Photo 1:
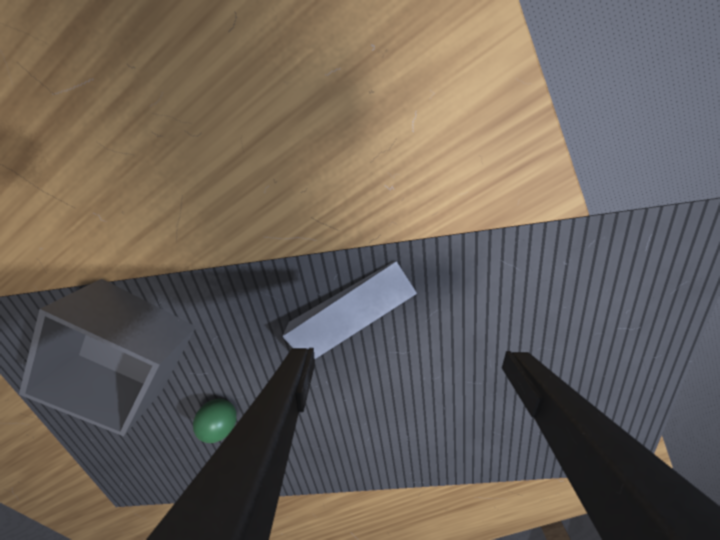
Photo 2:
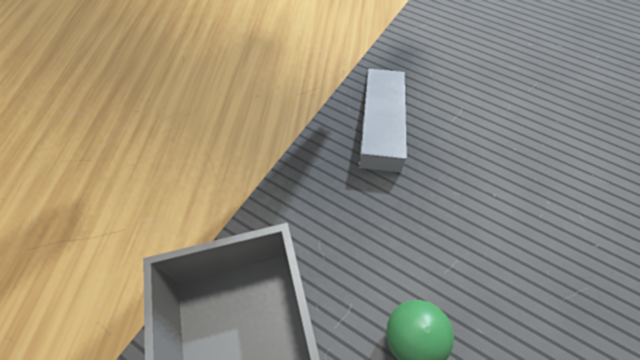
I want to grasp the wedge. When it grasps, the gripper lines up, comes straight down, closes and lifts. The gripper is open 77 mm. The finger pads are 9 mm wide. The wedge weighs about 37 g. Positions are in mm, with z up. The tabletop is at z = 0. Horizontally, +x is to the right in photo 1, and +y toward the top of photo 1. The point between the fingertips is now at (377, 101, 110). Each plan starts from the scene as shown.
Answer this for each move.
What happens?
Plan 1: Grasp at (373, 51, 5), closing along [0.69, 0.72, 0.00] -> It slips out as the fingers close.
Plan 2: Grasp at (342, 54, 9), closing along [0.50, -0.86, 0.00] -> It's held firmly, and lifts cleanly.
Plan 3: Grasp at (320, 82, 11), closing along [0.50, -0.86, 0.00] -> A finger hits the wedge on the way in.
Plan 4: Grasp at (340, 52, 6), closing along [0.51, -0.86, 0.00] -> It's held firmly, and lifts cleanly.
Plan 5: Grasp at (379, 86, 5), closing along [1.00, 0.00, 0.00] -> A finger catches its edge, and pushes it aside.
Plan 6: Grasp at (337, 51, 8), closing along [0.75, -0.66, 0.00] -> It's held firmly, and lifts cleanly.
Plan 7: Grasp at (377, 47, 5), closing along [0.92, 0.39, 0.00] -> A finger hits the wedge on the way in.
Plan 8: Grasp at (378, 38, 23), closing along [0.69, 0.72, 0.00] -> The fingers miss it, and close on air.
